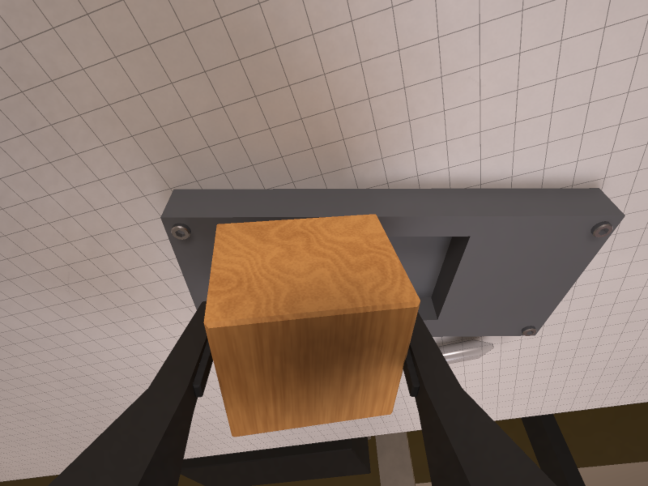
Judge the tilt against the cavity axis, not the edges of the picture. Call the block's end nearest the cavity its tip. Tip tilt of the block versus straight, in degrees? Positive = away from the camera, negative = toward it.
+7°

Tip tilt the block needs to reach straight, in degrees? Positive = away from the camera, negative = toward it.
-7°

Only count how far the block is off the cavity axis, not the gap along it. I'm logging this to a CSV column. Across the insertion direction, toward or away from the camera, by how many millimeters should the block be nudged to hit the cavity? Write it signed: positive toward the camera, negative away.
-21

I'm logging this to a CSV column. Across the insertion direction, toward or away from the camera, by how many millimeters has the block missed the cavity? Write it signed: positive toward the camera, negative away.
21

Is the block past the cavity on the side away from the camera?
No

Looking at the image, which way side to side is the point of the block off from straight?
Left

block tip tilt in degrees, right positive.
-9

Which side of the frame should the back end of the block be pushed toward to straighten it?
Left

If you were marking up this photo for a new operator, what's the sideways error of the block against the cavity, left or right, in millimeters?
Left, 32 mm

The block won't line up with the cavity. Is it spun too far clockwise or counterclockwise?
It's spun 2° too far clockwise.

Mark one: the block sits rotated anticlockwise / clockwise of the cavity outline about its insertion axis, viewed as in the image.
clockwise

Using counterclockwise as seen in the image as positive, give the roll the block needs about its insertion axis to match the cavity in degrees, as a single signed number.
2
